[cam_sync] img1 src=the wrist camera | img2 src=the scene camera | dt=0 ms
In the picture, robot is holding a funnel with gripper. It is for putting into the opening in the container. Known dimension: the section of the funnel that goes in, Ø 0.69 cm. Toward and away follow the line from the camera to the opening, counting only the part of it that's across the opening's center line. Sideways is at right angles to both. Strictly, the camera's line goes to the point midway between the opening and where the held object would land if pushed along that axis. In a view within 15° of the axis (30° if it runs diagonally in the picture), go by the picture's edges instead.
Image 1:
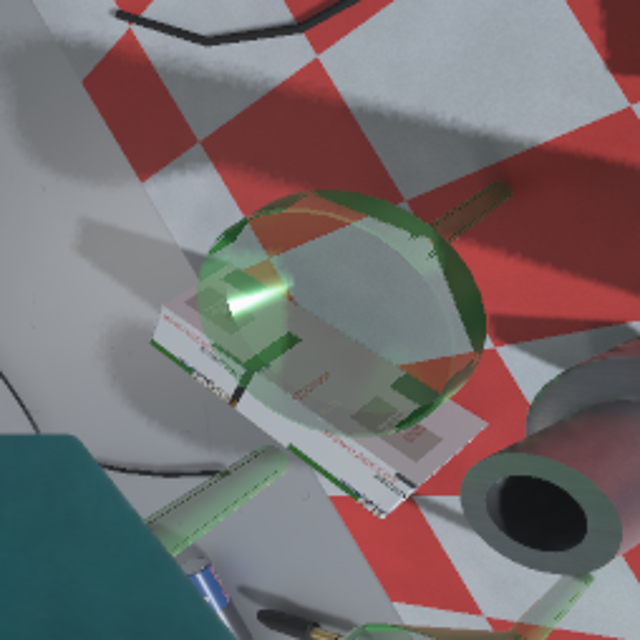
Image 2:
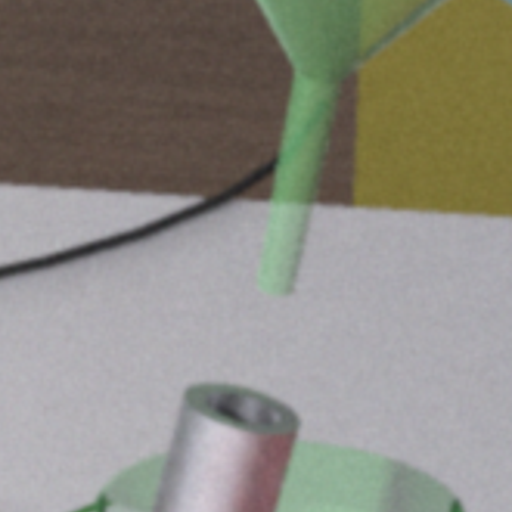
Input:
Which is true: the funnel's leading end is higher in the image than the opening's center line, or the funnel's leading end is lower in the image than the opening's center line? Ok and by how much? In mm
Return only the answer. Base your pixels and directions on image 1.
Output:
Higher, 22 mm

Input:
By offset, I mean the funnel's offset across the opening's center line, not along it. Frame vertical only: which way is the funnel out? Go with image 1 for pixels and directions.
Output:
Toward the top

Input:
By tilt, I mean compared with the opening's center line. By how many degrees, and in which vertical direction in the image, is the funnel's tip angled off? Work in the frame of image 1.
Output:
8° up

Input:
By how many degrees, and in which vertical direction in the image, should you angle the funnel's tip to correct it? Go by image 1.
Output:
8° down

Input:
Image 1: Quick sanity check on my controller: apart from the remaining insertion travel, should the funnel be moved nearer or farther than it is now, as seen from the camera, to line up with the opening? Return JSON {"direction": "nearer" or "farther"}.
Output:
{"direction": "nearer"}

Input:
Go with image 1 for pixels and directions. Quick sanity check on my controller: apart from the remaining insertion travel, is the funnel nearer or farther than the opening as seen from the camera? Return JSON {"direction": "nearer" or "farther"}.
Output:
{"direction": "farther"}

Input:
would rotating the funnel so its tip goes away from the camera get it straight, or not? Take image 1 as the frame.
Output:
no

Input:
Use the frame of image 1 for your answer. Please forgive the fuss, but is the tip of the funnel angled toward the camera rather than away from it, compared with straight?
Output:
No

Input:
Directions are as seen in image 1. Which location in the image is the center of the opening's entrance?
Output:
x=533, y=513

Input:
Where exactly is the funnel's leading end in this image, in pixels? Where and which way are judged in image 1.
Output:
x=272, y=459

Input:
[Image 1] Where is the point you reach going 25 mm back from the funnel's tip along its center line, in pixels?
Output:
x=180, y=522

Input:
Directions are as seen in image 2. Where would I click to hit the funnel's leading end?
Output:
x=275, y=286

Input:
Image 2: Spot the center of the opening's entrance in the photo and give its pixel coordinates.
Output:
x=242, y=408

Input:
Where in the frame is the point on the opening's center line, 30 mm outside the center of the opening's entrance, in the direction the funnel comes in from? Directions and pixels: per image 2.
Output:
x=297, y=210

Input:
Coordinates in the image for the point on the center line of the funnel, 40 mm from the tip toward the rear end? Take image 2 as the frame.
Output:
x=327, y=39

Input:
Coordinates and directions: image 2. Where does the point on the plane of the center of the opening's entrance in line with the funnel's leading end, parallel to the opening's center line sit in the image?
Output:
x=262, y=333

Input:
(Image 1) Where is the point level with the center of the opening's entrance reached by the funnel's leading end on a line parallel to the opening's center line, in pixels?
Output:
x=302, y=446

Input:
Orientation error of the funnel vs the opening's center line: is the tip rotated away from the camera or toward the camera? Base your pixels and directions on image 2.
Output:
Away

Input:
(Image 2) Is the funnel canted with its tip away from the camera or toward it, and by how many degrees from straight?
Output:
Tip away from the camera, 8°

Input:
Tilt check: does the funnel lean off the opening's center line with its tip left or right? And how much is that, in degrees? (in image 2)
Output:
Right, 3°

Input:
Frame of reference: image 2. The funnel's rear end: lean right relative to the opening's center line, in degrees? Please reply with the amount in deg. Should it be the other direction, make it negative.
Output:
-3
